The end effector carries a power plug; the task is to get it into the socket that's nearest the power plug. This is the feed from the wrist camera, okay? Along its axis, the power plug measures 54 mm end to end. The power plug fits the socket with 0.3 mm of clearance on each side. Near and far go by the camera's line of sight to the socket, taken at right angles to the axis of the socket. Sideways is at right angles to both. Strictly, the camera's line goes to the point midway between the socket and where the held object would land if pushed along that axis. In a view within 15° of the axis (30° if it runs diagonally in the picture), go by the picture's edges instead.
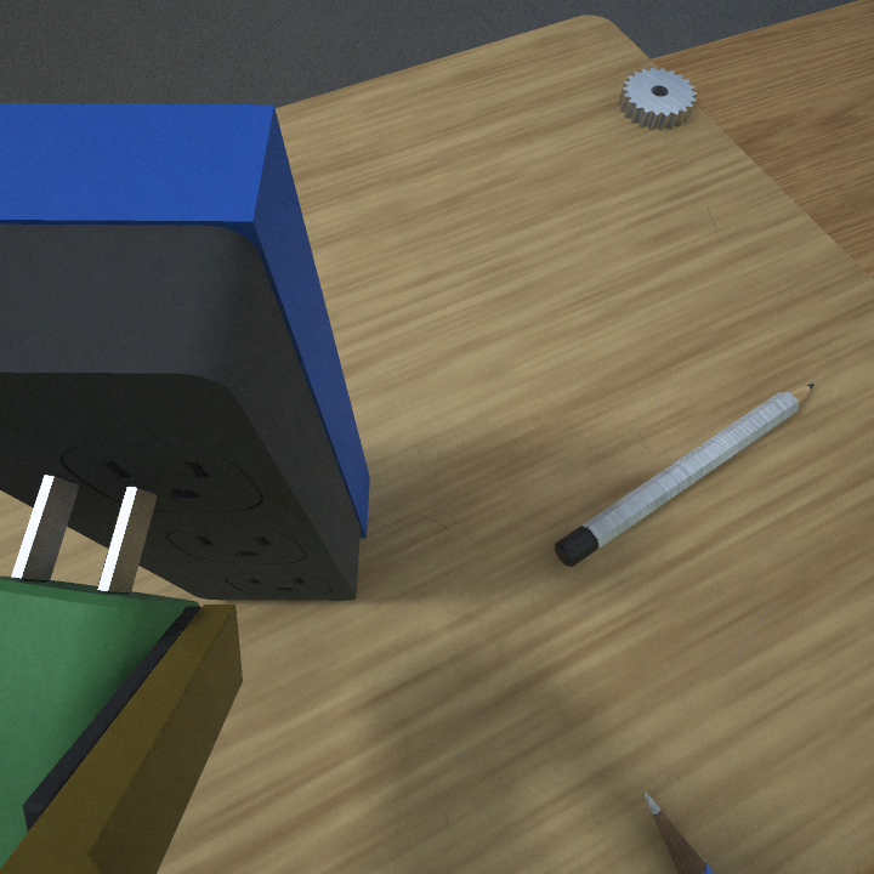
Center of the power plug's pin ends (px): [121, 489]
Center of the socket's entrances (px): [169, 483]
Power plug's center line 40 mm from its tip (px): [41, 766]
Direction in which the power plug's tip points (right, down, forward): [0.14, -0.95, 0.27]
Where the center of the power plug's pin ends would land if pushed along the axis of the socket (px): [124, 475]

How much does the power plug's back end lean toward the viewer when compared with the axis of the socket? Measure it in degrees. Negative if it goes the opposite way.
-12

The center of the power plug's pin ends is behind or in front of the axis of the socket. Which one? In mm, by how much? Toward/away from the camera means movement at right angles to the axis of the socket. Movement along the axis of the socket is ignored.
In front, 0.2 mm

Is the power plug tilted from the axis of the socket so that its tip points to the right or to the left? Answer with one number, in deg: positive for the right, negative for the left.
3
